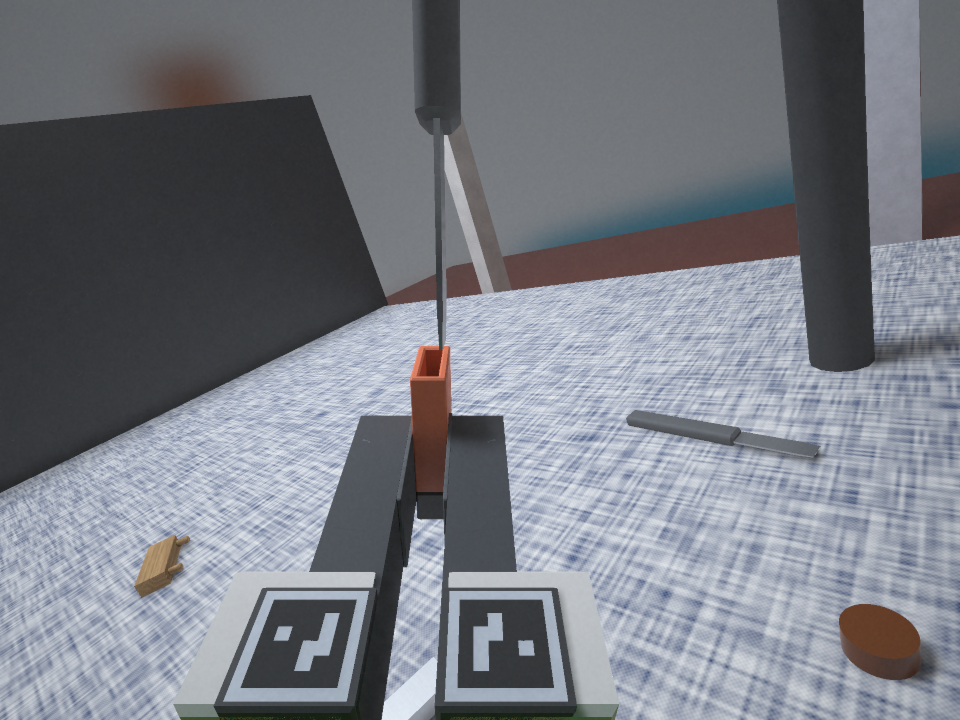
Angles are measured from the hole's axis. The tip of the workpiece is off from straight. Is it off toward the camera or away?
toward
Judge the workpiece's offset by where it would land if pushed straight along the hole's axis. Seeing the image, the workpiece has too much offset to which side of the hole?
The right
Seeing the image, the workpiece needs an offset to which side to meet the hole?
The left
